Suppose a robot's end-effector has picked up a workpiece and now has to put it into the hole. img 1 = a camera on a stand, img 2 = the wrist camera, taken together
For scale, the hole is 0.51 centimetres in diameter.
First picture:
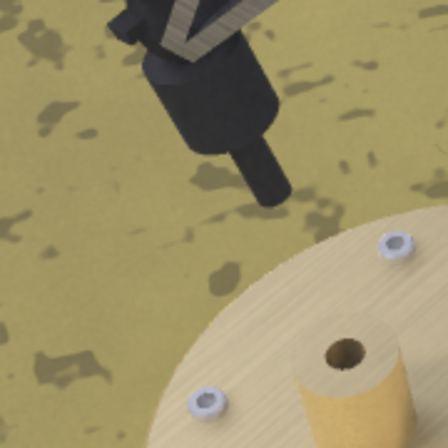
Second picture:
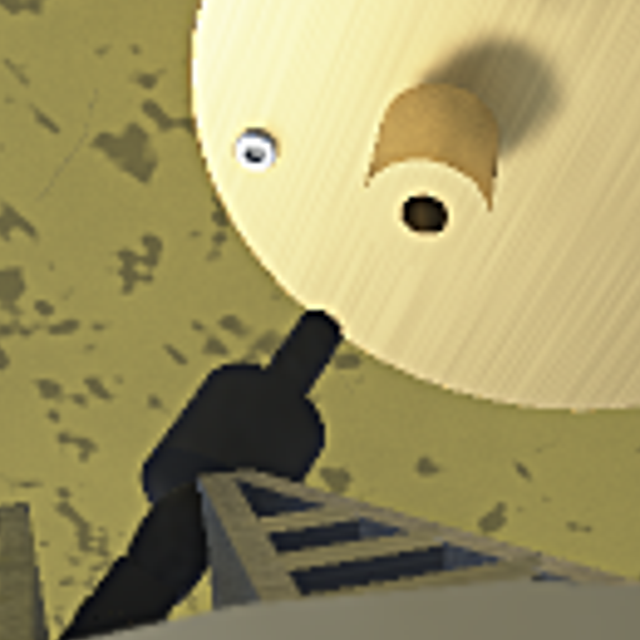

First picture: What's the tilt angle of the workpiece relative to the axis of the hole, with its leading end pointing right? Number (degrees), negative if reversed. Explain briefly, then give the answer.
Leading end at (275, 195)
20 mm back along its center line: (204, 72)
If it were straight, that would be at (240, 76)
The difference has a component of 34.0 px left
At about 8.97 px/mm, that's 34.0 / 8.97 = 3.8 mm
Its back end leans asin(3.8 / 20) = 11° that way, so its leading end points right
Final answer: 11
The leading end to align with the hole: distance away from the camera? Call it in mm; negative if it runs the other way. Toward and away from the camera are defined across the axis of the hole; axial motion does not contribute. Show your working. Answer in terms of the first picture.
The first picture: leading end at (275, 195), hole at (345, 354)
The second picture: leading end at (322, 328), hole at (424, 215)
Let g be the gap along the axis, d the offset away from the first picture's camera, and s the offset to the right in the first picture
s ≈ -2.9 mm
In the first picture it looks 20.7 mm out along the axis: 0.64 g + 0.77 d + 0.01 s = 20.7
In the second picture it looks 12.0 mm out along the axis: 0.6 g - 0.56 d - 0.58 s = 12.0
Solving: g = 23.8 mm, d = 7.1 mm
Final answer: -7.1
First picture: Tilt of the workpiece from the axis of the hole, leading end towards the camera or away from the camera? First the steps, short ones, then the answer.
Leading end at (275, 195)
20 mm back along its center line: (204, 72)
If it were straight, that would be at (240, 76)
The difference has a component of 16.5 px away from the camera
At about 5.98 px/mm, that's 16.5 / 5.98 = 2.8 mm
Its back end leans asin(2.8 / 20) = 8° that way, so its leading end points towards the camera
Final answer: towards
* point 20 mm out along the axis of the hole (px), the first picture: (316, 251)
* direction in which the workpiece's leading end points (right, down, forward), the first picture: [0.26, 0.69, 0.68]
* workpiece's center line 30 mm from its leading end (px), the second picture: (166, 557)
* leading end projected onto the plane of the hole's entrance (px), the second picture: (361, 179)
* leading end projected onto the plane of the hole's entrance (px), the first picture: (311, 319)
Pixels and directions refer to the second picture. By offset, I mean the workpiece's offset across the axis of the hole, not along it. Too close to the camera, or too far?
Too close.
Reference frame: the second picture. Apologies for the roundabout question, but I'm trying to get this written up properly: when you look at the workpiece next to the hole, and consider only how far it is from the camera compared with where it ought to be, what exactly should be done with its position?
Move it farther from the camera
